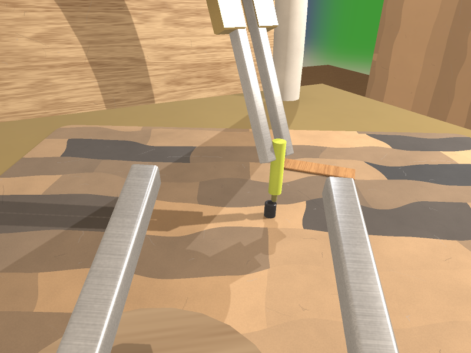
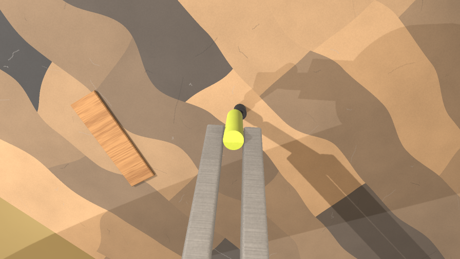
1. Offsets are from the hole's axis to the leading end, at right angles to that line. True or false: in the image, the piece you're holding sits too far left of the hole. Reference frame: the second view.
True
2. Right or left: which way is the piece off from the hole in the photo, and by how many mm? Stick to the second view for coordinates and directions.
Left, 3 mm
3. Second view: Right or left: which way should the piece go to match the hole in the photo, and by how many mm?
Right, 3 mm
